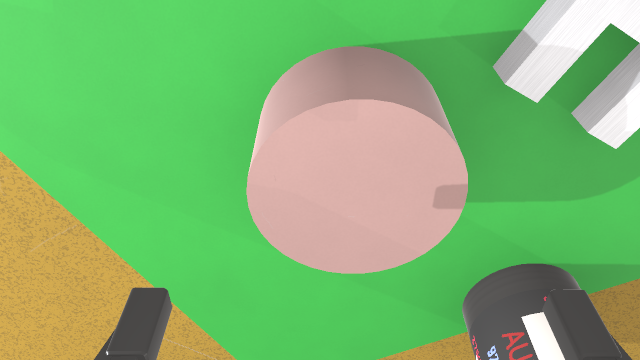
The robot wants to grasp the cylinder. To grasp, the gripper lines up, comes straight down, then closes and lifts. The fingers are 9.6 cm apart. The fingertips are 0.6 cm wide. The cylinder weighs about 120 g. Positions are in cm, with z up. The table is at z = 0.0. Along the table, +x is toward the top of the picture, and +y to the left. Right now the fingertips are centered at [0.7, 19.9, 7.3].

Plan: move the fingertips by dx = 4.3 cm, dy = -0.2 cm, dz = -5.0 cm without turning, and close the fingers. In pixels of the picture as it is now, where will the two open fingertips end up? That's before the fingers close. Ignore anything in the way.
[193, 61] and [528, 63]

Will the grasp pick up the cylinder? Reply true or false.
false

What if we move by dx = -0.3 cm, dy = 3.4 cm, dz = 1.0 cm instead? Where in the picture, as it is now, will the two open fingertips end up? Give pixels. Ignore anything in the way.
[22, 336] and [415, 338]

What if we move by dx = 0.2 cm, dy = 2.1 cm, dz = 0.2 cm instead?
[83, 298] and [467, 300]

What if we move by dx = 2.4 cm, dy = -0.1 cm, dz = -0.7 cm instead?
[165, 209] and [566, 211]

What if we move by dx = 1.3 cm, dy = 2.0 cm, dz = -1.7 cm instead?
[104, 215] and [459, 217]

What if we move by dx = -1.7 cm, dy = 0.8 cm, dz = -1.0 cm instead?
[162, 309] and [488, 310]
